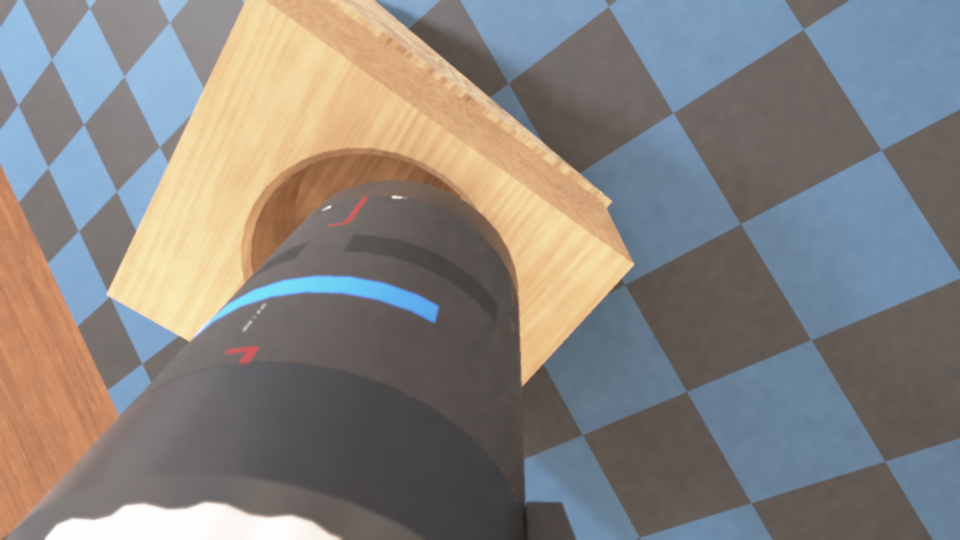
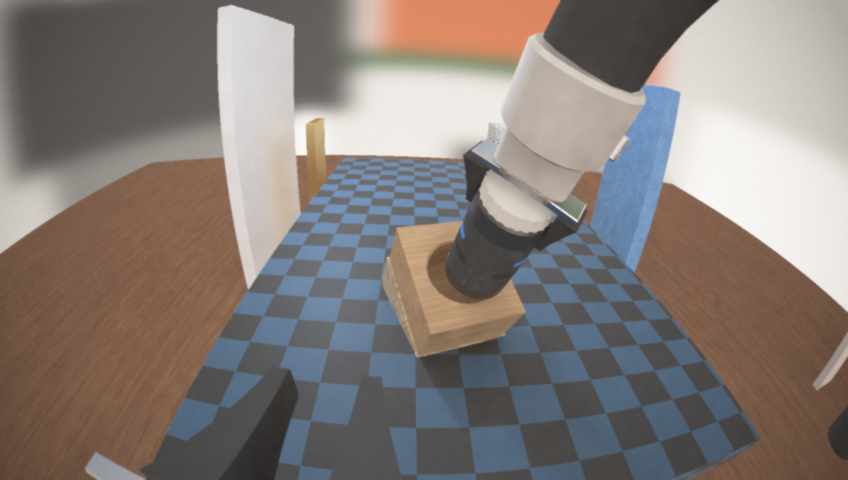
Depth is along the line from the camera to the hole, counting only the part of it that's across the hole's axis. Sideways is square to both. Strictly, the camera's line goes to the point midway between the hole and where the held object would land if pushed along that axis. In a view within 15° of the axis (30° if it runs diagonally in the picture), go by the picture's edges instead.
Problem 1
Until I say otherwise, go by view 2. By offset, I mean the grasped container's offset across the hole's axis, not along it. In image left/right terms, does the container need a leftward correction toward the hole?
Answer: Yes
